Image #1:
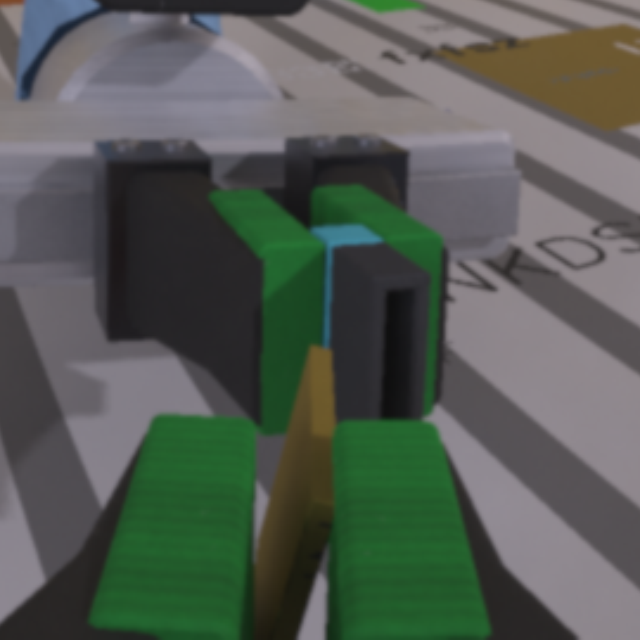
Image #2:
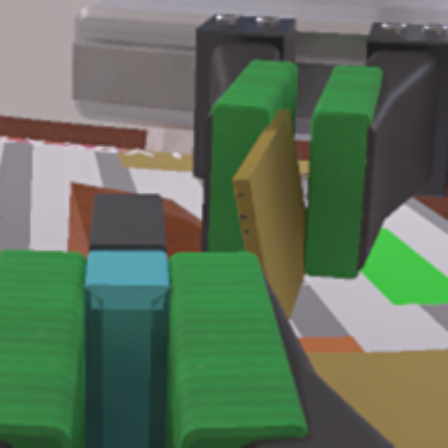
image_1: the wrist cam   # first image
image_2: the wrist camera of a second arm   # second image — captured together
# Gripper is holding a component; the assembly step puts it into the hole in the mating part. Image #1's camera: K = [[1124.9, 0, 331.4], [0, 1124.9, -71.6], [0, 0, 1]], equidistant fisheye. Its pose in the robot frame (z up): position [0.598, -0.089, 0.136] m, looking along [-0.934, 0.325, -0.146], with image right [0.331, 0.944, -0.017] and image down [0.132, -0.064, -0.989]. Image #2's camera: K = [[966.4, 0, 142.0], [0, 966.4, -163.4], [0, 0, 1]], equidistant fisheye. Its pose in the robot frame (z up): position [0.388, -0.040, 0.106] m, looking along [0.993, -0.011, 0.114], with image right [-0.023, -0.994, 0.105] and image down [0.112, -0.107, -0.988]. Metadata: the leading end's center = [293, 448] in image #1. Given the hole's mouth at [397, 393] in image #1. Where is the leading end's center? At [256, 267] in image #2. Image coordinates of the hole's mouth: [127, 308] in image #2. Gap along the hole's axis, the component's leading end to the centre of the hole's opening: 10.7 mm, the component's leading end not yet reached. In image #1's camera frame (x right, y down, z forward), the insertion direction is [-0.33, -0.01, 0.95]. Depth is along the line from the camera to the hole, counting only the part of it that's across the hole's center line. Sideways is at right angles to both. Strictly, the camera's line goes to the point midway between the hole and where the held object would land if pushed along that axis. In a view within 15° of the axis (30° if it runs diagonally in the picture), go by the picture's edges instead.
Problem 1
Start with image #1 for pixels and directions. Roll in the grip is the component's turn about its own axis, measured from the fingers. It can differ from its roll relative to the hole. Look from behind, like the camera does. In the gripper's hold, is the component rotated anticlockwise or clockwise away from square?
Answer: It's rotated clockwise by 12 degrees.
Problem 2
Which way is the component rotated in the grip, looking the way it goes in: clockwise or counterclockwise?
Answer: clockwise
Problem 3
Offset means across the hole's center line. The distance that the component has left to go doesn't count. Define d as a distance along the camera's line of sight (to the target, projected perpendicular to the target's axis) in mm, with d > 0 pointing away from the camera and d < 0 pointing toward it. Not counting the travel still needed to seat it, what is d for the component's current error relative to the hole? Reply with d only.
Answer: -10
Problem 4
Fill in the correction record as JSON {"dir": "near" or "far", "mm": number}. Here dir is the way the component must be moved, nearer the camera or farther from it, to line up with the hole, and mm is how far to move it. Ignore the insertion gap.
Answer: {"dir": "far", "mm": 10}
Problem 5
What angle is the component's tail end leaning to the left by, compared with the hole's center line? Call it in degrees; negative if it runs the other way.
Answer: 14
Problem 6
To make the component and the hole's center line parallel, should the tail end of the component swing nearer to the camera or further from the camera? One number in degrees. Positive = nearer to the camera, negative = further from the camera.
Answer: -11
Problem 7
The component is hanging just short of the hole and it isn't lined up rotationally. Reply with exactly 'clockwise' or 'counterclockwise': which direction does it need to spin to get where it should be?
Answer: counterclockwise
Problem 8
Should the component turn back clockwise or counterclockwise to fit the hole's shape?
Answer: counterclockwise
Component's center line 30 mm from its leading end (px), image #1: [288, 611]
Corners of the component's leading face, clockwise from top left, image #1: [310, 344], [331, 349], [276, 543], [257, 539]
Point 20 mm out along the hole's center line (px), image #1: [472, 465]
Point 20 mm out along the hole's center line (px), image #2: [127, 237]
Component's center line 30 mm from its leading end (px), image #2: [293, 186]
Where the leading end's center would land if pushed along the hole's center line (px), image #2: [267, 307]
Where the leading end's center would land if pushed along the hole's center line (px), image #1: [264, 408]
